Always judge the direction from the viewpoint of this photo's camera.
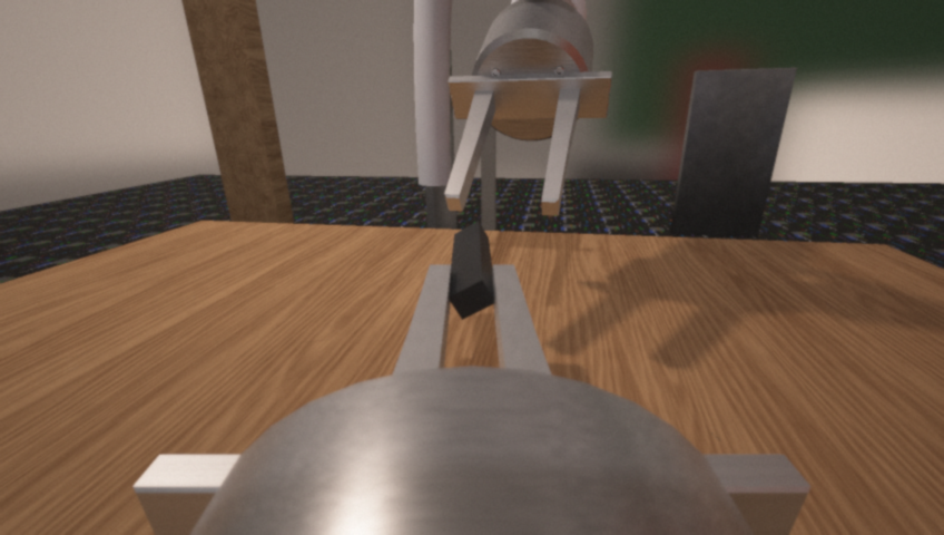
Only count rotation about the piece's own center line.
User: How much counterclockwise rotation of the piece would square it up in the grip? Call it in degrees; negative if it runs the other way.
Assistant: -30

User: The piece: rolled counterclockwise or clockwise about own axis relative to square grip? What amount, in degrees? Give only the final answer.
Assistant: counterclockwise, 30 degrees
